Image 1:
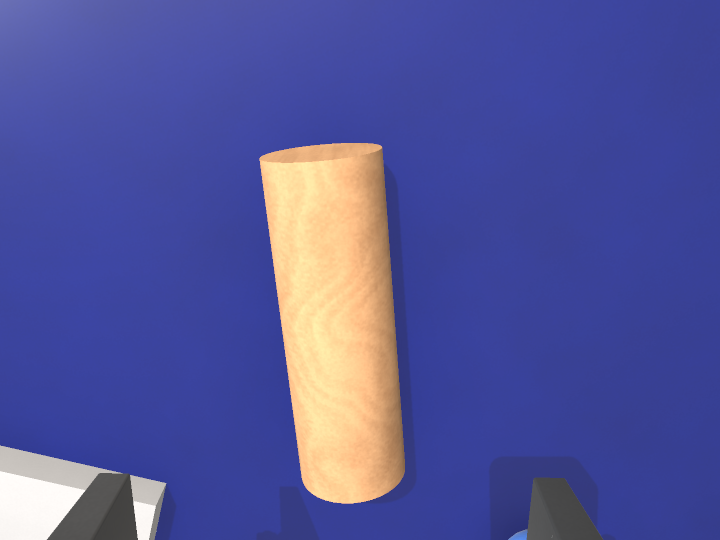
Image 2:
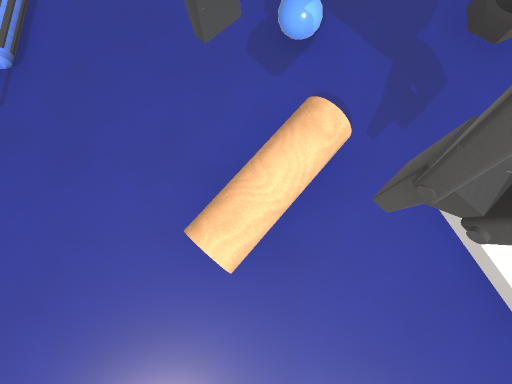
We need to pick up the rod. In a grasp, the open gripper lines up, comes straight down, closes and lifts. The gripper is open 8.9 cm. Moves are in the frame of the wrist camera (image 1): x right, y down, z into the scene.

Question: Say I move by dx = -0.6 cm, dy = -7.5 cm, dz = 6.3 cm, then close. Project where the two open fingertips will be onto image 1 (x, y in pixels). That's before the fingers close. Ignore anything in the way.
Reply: [185, 207] and [459, 210]

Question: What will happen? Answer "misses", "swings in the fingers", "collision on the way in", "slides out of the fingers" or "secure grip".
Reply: secure grip

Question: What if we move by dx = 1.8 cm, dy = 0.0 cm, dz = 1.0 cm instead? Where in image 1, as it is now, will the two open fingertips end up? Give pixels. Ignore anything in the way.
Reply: [224, 495] and [593, 499]

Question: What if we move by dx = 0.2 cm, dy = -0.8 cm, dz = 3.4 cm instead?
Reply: [184, 435] and [503, 438]
